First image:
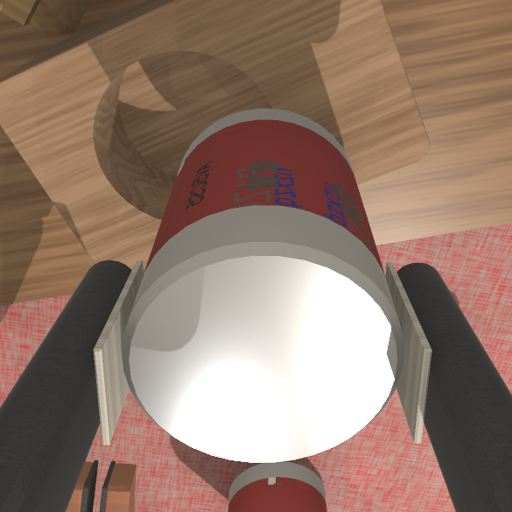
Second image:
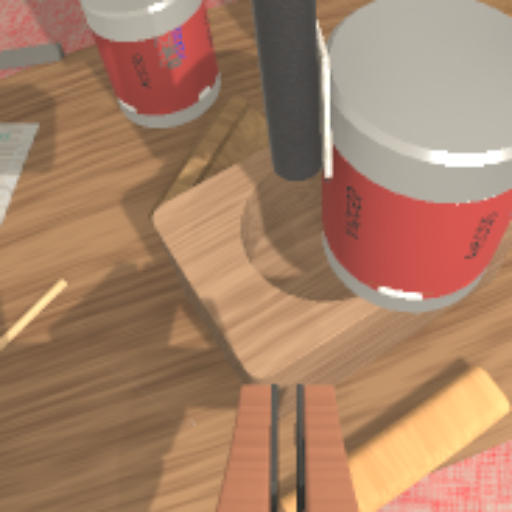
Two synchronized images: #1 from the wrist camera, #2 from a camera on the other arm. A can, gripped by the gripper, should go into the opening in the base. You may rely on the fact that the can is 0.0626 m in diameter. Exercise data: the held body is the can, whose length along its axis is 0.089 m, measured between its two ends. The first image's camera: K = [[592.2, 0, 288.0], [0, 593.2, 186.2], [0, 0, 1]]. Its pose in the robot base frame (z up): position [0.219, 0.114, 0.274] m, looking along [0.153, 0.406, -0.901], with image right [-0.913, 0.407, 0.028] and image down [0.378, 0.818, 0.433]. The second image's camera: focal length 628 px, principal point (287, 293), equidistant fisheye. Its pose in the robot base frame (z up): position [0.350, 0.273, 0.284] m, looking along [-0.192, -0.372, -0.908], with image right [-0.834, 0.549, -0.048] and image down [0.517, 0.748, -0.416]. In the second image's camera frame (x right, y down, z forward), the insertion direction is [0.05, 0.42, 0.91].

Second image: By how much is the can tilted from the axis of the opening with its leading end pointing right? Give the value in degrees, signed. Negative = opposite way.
0
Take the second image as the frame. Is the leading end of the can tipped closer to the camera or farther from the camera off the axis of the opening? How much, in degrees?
0°
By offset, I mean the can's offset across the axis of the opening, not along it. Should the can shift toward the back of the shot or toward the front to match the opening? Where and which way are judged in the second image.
Toward the back
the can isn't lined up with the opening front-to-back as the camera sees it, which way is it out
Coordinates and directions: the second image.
forward, toward the camera
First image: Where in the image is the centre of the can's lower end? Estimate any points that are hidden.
(266, 191)
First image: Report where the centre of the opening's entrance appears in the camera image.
(187, 143)
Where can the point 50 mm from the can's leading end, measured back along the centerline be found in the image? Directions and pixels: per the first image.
(265, 270)
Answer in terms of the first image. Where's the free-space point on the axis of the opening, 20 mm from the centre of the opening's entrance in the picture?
(179, 166)
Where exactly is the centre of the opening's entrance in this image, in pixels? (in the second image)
(325, 223)
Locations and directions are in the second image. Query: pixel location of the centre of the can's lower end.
(407, 236)
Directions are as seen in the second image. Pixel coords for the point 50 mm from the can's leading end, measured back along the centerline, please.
(426, 154)
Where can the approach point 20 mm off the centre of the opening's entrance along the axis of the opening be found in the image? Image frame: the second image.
(325, 195)
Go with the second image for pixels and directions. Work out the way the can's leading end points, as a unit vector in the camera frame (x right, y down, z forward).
[0.05, 0.42, 0.91]
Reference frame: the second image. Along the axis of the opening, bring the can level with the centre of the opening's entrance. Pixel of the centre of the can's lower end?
(405, 246)
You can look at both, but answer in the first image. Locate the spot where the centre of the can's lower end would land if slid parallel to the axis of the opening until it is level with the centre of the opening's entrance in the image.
(266, 182)
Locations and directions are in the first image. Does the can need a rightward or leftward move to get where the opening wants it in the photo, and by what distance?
Leftward, 30 mm
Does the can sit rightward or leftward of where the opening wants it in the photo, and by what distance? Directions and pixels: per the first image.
Rightward, 30 mm
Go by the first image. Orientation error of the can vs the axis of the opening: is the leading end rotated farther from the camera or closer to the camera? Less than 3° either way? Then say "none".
none
